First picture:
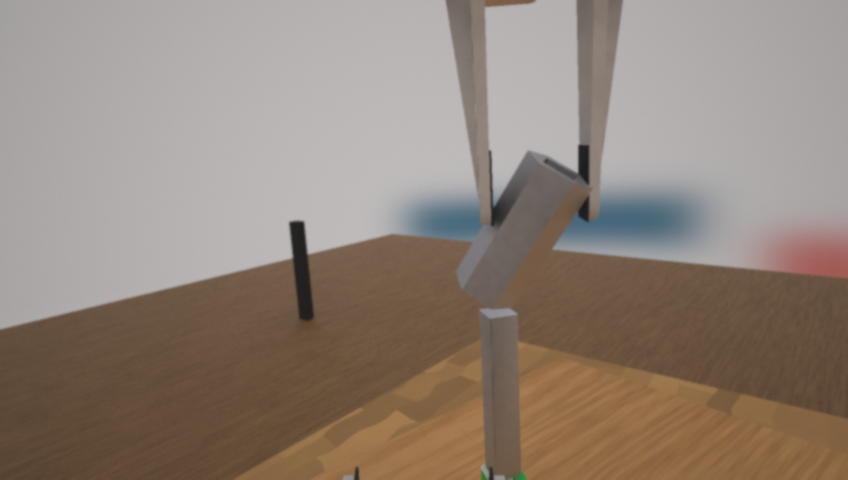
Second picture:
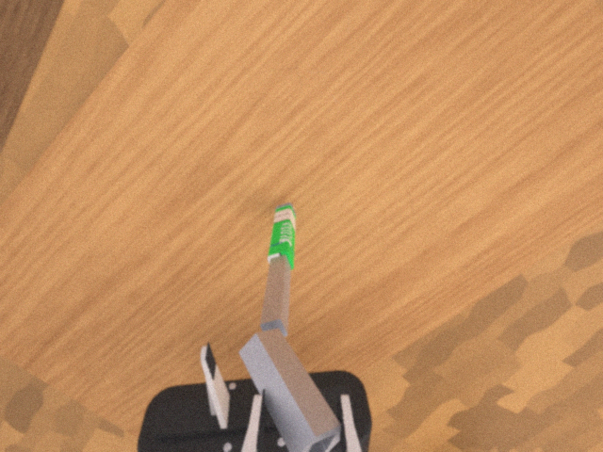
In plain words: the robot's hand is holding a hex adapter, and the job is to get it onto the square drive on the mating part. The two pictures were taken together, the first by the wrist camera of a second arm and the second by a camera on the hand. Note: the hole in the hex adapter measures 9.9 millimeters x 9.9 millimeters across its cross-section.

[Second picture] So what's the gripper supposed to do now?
Swing the hex adapter's rear end 32° to the left and 9° nearer to the camera, pivoting on its leading end. Turn it 34° anticlockwise, as seen from its rear end. Move the hex adapter 4.2 mm to the right and 2.1 mm nearer to the camera. Then guide it straight on.
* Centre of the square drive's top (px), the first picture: [498, 311]
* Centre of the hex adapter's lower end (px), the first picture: [483, 290]
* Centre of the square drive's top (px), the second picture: [273, 330]
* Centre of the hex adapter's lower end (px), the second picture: [261, 345]
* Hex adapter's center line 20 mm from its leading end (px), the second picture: [284, 386]
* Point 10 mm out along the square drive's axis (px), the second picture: [272, 346]
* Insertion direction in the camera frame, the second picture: [0.00, -0.41, 0.91]
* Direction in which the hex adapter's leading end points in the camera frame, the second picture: [-0.50, -0.53, 0.68]
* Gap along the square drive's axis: 7.8 mm
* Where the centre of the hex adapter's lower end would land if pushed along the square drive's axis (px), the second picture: [263, 333]
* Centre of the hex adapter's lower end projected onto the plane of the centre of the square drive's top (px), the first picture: [484, 314]
